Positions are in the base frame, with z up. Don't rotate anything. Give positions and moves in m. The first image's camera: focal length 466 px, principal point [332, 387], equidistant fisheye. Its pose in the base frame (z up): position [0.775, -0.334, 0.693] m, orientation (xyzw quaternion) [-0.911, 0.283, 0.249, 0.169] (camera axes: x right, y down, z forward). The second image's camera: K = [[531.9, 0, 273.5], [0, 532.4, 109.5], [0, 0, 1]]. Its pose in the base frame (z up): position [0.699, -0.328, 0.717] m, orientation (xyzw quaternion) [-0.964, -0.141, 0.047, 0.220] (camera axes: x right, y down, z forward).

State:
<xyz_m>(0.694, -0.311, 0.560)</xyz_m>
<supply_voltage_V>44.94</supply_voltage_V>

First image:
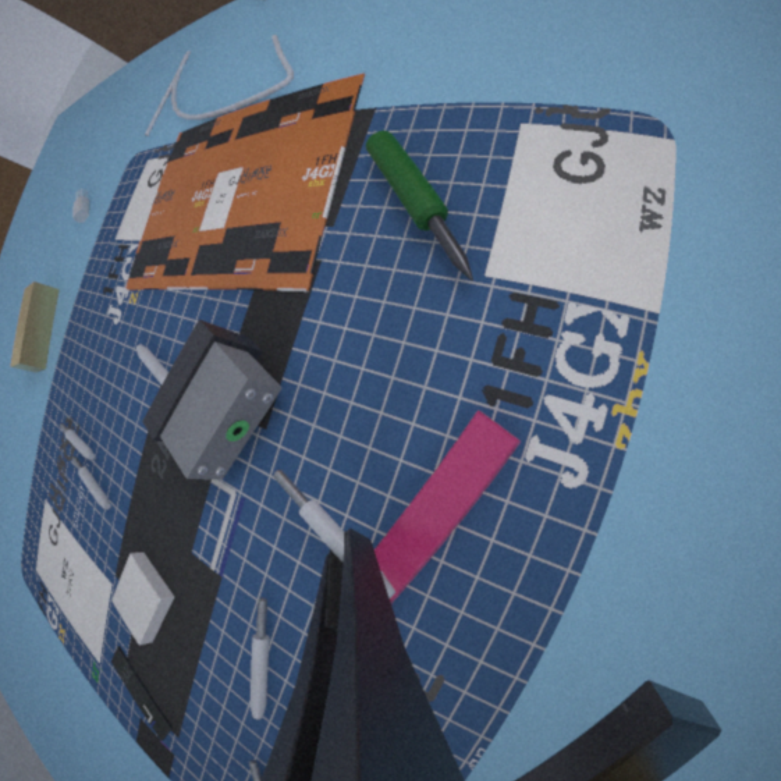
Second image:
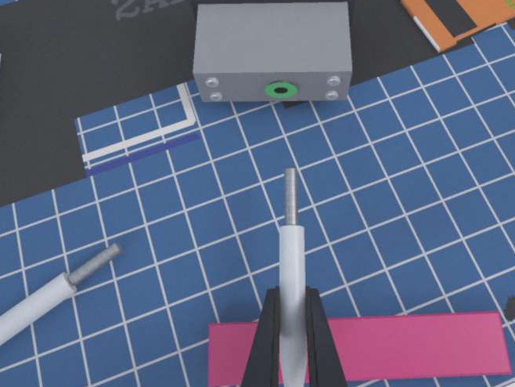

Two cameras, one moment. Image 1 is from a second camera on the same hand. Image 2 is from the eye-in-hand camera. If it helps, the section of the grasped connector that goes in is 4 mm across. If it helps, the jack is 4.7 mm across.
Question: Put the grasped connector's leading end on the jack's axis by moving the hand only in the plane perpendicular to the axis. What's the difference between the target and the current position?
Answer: (-0.003, -0.001, -0.002)
